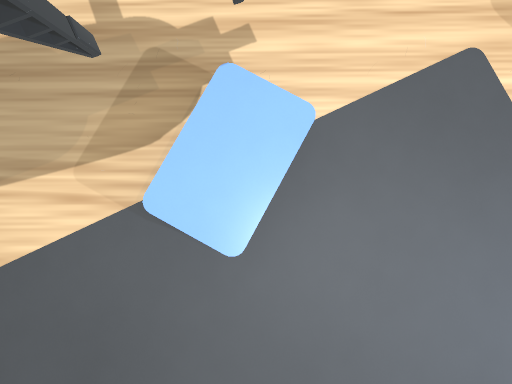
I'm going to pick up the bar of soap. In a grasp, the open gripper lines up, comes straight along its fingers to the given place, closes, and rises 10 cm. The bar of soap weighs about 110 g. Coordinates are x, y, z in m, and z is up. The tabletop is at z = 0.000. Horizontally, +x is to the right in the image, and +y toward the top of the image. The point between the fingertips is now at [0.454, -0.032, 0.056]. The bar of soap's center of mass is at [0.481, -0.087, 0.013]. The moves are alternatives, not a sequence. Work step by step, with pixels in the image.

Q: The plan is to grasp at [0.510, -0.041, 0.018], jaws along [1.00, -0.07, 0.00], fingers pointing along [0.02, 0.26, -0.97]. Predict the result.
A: Open fingertips: [226, 75] and [338, 82]
Their height above the table: 0.018 m
Way in: a finger hits the bar of soap at [218, 79].
Answer: A finger hits the bar of soap on the way in.

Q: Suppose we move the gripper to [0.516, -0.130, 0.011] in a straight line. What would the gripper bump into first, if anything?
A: Path of the gripper's tip: [164, 19] to [294, 236]
Height above the table: 0.056 m to 0.011 m
After 0.078 m, a finger hits the bar of soap at [192, 199].
Answer: The bar of soap

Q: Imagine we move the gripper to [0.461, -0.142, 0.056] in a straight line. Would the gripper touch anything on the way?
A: Path of the gripper's tip: [164, 19] to [173, 272]
Height above the table: 0.056 m to 0.056 m
Nothing is in the way.
Answer: No

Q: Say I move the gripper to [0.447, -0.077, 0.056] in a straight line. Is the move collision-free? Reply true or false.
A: Path of the gripper's tip: [164, 19] to [145, 119]
Height above the table: 0.056 m to 0.056 m
Nothing is in the way.
Answer: true
